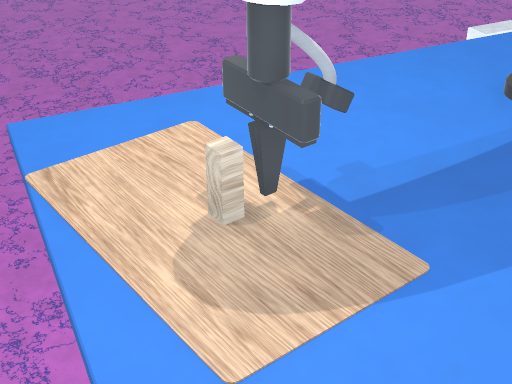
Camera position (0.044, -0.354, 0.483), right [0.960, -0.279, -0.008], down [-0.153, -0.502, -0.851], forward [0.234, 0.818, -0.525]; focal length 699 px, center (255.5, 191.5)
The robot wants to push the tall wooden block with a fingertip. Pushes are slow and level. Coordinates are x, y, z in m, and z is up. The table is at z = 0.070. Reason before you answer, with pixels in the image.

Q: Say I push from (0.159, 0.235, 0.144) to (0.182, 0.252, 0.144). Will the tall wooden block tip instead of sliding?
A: Center of mass: (224, 181)
Path: (203, 166) to (222, 155)
The push is 0.074 m up, and the edge of the base is 0.015 m past the center of mass.
Tipping takes table friction over about 0.2, and most tables have more.
Answer: Yes.
